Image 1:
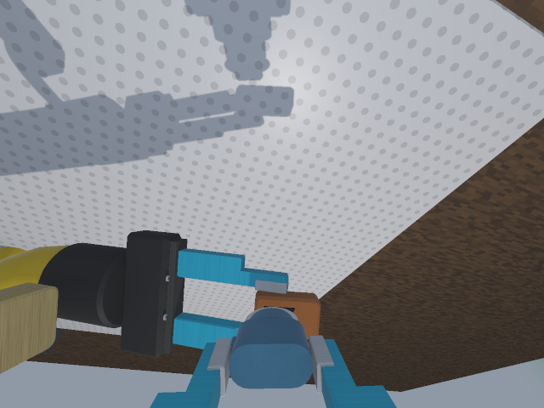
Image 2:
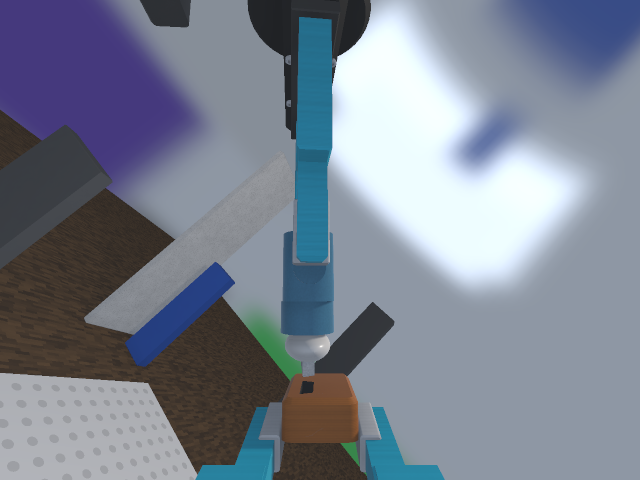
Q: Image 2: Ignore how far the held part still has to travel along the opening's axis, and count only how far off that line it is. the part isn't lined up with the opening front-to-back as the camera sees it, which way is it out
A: forward, toward the camera

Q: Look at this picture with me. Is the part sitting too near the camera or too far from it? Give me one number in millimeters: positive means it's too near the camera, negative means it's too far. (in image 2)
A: +6.0 mm

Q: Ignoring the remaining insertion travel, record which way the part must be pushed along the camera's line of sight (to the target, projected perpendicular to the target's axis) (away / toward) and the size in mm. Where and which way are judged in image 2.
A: Away, 6.0 mm
